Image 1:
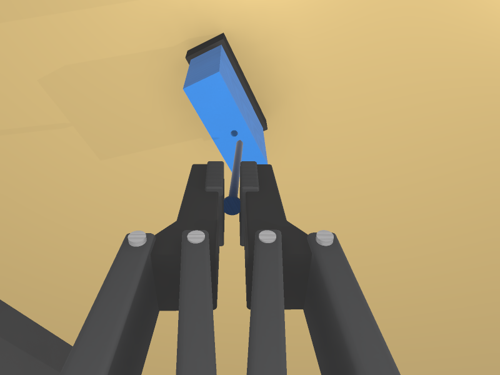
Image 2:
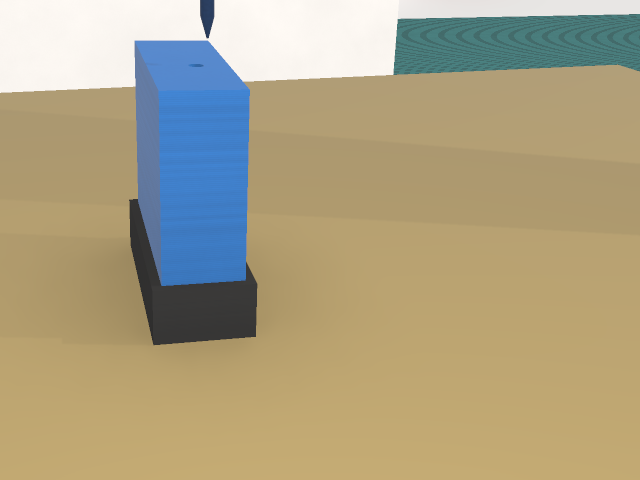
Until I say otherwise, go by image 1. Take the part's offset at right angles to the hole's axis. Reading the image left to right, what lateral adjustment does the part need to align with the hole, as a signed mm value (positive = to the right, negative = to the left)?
-2.8 mm
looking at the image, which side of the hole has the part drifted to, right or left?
right
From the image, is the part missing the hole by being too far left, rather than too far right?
No
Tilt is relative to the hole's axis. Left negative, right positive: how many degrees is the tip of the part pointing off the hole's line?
3.1°
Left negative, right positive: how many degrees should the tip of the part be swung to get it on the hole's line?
-3.1°
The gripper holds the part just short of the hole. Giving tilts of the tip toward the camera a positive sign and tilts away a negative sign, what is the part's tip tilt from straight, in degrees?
-8.3°
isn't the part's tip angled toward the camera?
no
